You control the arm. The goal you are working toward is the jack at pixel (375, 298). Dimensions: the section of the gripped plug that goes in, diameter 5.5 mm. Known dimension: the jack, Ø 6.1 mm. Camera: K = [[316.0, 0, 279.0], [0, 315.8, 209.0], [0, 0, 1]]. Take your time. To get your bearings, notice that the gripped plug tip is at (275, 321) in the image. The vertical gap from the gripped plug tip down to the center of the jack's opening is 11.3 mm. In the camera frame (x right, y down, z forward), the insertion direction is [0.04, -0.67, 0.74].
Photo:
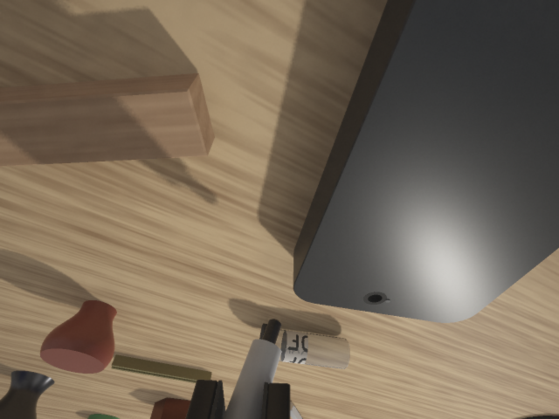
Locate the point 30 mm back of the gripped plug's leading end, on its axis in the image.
(248, 400)

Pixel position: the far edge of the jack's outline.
(374, 302)

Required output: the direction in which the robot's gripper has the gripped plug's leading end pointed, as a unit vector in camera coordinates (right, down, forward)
[0.30, -0.67, 0.68]

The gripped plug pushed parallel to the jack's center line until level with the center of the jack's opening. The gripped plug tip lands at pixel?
(277, 296)

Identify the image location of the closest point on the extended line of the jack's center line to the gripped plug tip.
(380, 323)

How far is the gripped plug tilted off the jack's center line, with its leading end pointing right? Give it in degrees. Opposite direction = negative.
+15.4

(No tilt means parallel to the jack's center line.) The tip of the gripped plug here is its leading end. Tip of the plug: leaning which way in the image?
Right
